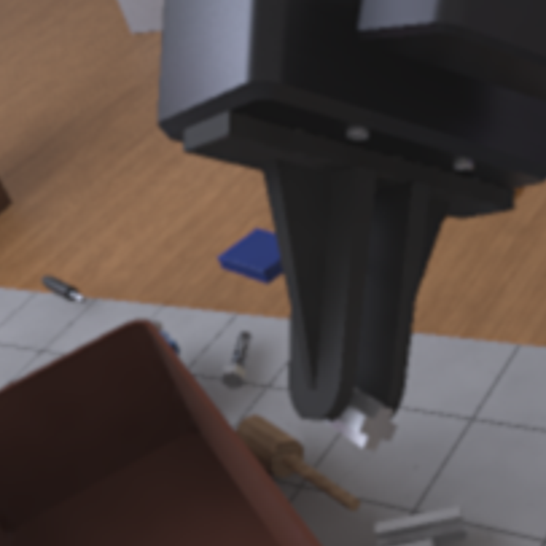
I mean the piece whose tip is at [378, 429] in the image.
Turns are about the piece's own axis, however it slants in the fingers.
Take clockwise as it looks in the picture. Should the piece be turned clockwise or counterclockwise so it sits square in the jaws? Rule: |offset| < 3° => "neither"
Counterclockwise
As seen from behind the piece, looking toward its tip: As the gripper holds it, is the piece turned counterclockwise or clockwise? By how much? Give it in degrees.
Counterclockwise, 10°
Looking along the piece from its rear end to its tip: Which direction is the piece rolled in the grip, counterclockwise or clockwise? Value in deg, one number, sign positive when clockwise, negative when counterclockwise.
-10
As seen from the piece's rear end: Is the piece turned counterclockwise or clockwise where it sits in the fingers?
Counterclockwise
